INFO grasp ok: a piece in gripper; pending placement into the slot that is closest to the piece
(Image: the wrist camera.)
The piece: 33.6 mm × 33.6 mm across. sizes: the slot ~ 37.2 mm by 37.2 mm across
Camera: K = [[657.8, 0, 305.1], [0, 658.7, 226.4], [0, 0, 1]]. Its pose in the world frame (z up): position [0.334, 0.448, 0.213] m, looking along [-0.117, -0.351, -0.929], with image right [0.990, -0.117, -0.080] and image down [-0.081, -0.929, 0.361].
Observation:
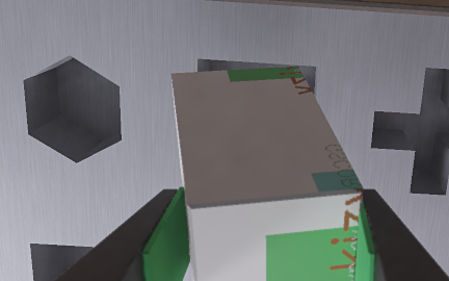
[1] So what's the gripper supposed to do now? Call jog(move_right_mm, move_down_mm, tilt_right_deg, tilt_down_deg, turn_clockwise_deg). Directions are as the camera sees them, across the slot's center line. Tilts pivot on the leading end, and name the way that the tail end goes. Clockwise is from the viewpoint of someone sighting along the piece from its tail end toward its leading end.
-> jog(3.1, 4.7, -12, -14, 4)
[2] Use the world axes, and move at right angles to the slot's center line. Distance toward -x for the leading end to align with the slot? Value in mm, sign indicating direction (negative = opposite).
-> -2
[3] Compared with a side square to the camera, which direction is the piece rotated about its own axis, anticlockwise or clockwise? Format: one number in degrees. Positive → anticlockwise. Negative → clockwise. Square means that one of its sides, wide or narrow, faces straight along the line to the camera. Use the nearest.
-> -12
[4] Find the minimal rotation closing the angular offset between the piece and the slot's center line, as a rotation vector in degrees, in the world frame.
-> [-15, -10, 1]
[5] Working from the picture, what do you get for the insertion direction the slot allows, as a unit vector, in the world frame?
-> [-0.08, 0.01, -1.00]
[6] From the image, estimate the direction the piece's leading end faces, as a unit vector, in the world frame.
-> [-0.25, 0.28, -0.93]
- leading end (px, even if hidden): (237, 126)
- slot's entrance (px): (255, 122)
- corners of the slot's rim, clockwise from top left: (197, 58), (318, 66), (310, 181), (197, 174)
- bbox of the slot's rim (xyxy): [197, 58, 318, 181]
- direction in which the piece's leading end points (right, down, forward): [-0.21, -0.57, 0.79]
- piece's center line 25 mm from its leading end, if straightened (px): (227, 149)
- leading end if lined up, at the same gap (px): (249, 143)
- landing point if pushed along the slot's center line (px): (245, 107)
